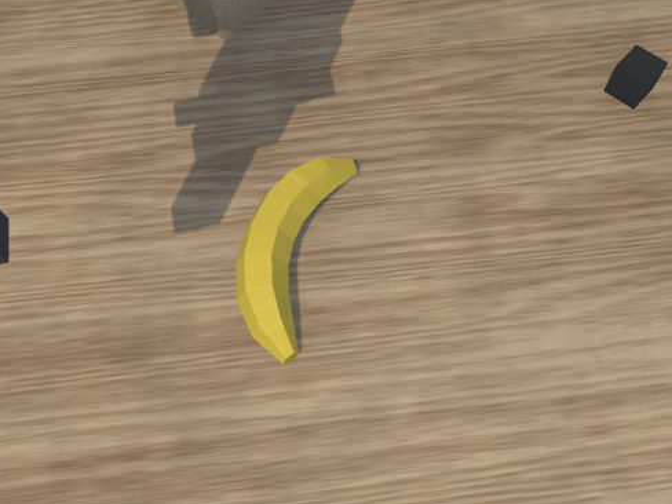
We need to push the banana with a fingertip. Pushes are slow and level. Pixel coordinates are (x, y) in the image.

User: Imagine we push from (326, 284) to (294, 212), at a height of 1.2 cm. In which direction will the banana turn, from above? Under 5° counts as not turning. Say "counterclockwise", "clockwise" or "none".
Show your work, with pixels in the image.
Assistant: In the image, it goes mostly up.
The center of mass is at (281, 239).
The push's line passes right of the center of mass.
Pushing up, right of the center of mass, turns it counterclockwise.
Answer: counterclockwise
